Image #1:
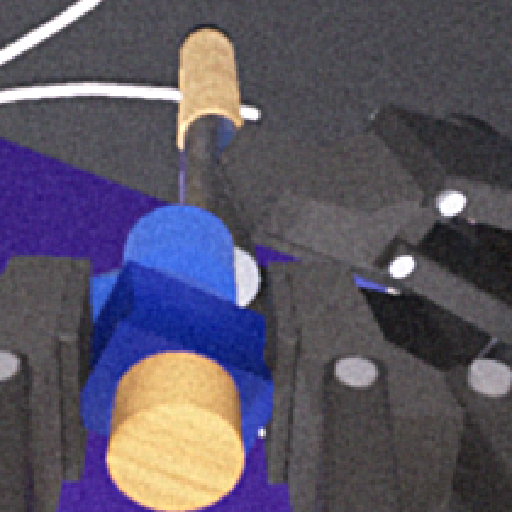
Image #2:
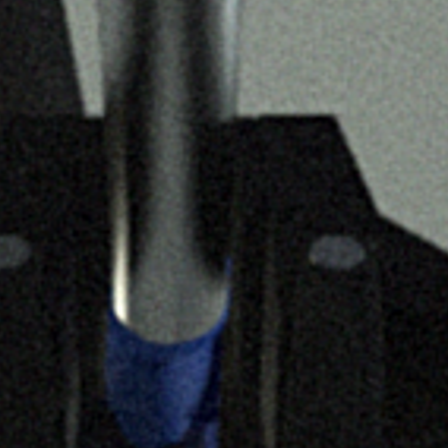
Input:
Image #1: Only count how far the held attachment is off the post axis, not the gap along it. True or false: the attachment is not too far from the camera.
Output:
True

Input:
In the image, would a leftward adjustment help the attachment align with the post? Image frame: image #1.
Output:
No

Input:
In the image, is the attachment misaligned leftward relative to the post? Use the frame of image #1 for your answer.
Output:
Yes
